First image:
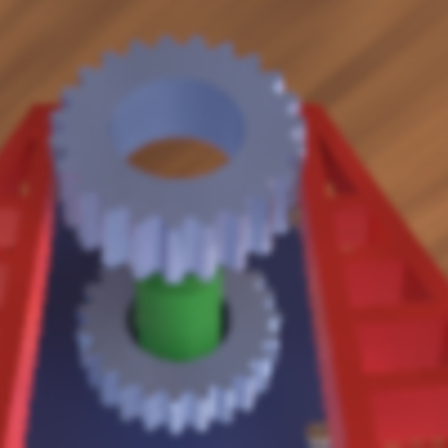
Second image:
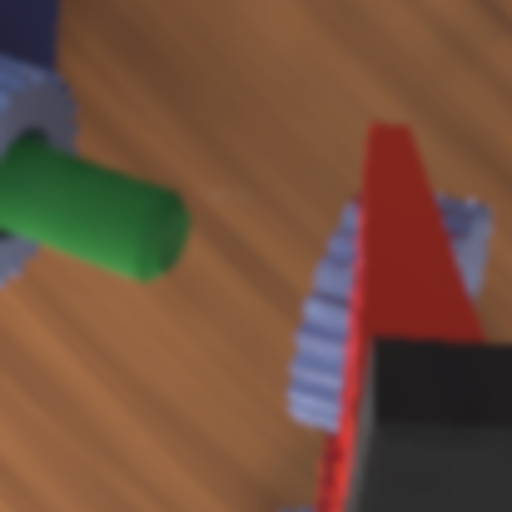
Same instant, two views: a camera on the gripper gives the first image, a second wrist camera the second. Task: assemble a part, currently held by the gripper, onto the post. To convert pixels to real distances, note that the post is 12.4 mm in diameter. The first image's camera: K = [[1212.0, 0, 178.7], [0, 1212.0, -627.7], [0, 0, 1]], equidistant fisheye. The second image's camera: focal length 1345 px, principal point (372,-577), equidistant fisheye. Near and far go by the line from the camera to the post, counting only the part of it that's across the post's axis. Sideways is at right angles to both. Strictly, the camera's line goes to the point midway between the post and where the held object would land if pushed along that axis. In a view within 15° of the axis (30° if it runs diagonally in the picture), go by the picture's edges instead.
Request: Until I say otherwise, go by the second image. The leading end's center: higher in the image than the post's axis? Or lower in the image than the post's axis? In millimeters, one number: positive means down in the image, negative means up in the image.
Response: 0.6

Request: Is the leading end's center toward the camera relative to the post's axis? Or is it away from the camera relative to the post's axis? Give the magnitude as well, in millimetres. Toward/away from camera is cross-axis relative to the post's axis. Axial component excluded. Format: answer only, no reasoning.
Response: 0.9 mm toward

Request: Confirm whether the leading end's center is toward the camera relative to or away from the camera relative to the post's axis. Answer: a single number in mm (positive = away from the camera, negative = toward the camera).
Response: -0.9

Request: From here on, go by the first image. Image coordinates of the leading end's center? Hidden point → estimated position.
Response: (177,184)

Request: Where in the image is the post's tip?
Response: (178,254)

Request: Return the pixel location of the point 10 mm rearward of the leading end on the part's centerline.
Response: (177,142)

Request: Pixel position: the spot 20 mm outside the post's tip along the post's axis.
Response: (177,181)

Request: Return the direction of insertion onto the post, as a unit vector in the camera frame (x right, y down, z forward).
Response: [0.00, 0.95, 0.32]

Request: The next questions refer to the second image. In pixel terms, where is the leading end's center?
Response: (339,299)

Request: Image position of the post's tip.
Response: (175,241)

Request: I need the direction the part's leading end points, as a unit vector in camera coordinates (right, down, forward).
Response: [-0.94, -0.11, 0.32]

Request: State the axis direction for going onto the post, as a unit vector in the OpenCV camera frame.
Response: [-0.94, -0.11, 0.32]

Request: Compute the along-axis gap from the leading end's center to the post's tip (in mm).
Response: 20.9

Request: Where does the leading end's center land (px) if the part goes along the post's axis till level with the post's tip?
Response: (171,246)

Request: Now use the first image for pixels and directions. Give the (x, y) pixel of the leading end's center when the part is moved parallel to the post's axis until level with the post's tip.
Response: (178,260)
